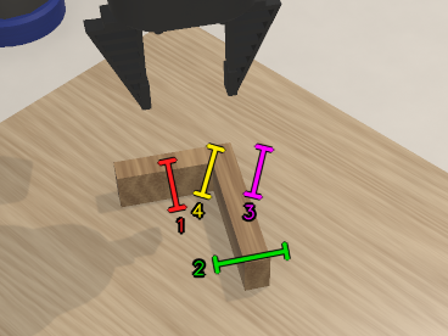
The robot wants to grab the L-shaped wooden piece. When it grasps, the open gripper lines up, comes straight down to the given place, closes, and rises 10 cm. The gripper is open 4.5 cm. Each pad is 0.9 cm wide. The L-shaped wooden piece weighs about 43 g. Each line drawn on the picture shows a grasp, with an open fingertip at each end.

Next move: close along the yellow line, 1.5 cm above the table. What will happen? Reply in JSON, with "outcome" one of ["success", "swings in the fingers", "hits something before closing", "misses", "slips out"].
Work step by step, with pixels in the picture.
Open fingertips: (202, 194) and (215, 148)
Way in: clear.
The fingers overlap it by 1.2 cm from their tips.
Width at the pads: 2.1 cm
Once gripped, the pads press on it about 20° from head-on.
Weight: about 43 g
Center of mass: (209, 199), 2.8 cm horizontally from the middle of where it's gripped
The pads can hold that.
Answer: {"outcome": "success"}
